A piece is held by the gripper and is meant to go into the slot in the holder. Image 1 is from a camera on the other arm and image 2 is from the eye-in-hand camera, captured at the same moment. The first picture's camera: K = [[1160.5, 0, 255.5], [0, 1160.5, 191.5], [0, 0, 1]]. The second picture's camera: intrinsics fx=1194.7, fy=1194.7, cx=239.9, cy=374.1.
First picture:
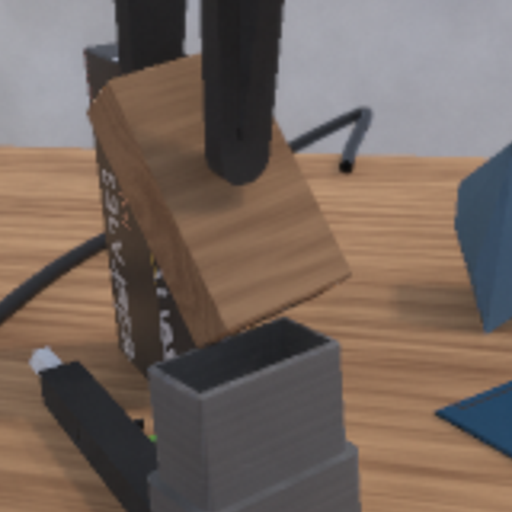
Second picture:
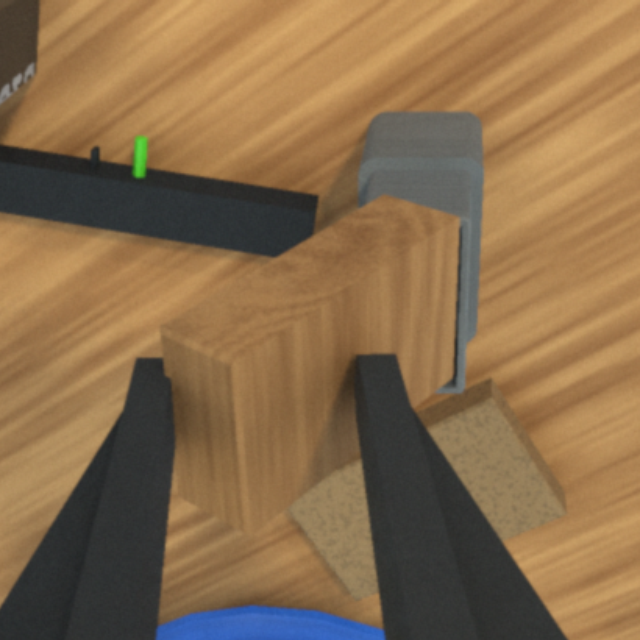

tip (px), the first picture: (276, 313)
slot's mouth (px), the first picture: (244, 353)
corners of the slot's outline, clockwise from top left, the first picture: (154, 366), (283, 318), (332, 341), (199, 393)
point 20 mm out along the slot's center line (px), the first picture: (234, 239)
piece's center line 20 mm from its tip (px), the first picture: (224, 205)
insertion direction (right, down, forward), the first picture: [0.07, 0.95, 0.30]
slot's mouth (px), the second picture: (414, 309)
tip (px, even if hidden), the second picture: (421, 286)
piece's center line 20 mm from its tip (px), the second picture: (333, 346)
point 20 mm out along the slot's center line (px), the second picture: (408, 373)
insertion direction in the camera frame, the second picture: [0.16, -0.48, 0.86]
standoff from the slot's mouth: 6 mm
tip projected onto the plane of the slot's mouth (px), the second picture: (422, 270)
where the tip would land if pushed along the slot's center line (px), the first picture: (279, 344)
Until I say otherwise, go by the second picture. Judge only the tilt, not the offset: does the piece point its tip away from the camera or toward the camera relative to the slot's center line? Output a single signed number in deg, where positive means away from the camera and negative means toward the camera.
-6
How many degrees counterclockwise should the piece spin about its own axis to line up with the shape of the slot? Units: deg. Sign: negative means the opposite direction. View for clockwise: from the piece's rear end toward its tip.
2
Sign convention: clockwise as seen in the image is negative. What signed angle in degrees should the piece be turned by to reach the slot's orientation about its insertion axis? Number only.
2
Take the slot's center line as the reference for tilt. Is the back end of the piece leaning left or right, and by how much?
Left, 33°
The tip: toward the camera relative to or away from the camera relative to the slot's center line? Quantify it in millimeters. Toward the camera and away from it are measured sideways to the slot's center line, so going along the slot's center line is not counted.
6 mm toward
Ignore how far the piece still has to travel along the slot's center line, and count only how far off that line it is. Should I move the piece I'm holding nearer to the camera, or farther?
I should move it farther.
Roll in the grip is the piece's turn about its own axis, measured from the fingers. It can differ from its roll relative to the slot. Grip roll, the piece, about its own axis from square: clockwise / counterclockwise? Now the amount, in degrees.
3° counterclockwise
